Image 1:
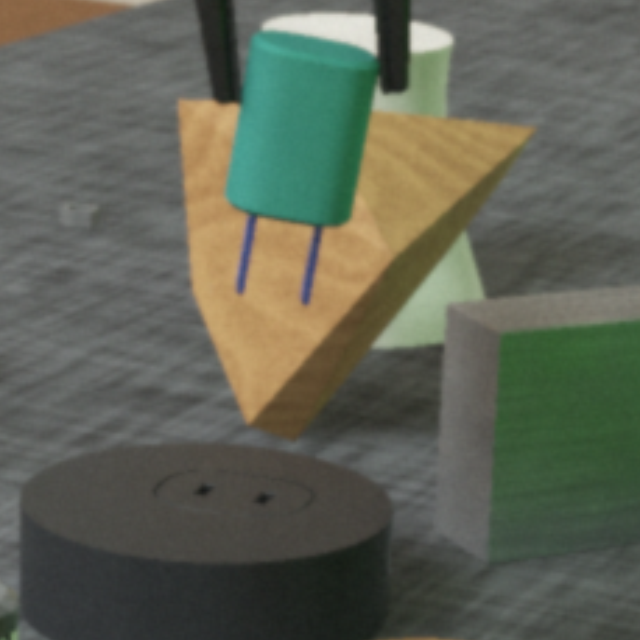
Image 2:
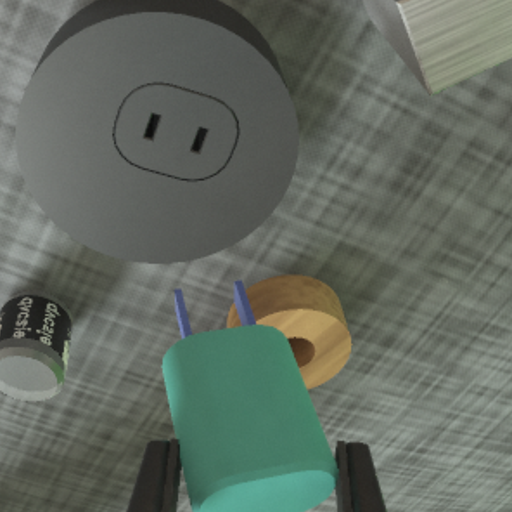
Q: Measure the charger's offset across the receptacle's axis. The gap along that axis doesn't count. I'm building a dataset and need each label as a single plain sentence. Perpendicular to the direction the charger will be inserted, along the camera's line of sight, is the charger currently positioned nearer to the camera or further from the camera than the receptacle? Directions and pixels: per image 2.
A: It is positioned further from the camera.
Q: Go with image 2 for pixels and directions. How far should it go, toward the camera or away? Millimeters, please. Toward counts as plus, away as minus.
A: +14.2 mm
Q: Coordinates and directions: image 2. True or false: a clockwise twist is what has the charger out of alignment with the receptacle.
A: False
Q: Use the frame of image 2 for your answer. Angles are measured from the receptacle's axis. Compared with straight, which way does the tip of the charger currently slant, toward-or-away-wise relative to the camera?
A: Toward the camera
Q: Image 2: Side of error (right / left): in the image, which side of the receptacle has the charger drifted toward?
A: Right
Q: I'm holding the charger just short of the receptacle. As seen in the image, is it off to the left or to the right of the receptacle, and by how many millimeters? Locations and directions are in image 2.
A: To the right, 5.7 mm
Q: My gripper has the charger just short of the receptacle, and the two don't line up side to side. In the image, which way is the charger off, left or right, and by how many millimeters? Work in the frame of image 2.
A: Right, 5.7 mm
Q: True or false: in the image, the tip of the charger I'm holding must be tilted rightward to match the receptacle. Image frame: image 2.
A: True
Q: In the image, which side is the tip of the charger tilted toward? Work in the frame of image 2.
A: Left
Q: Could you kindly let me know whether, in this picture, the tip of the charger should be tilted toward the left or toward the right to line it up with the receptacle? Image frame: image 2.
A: The tip should be tilted toward the right.
